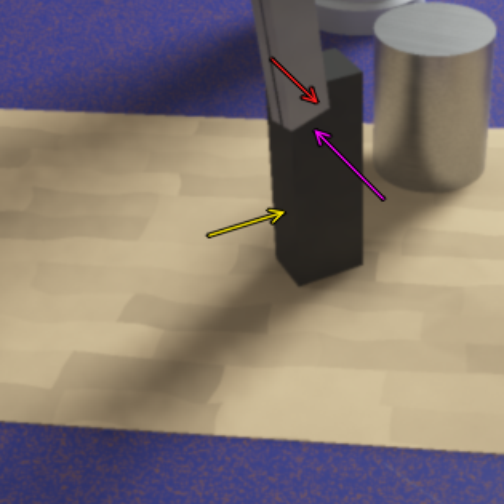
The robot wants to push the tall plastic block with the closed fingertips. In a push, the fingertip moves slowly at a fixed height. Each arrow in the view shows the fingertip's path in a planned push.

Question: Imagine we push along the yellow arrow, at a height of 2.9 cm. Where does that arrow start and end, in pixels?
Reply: From [208, 235] to [282, 212]

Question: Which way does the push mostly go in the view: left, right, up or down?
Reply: right

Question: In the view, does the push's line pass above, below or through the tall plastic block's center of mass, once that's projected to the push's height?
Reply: Above it

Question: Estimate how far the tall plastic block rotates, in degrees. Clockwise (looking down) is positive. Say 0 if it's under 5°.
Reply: 12
